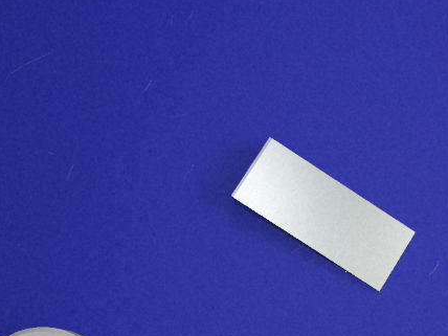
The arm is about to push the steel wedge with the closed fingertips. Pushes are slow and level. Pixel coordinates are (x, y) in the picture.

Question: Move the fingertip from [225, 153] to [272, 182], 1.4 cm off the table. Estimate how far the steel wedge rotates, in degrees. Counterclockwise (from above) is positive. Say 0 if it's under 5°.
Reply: 0
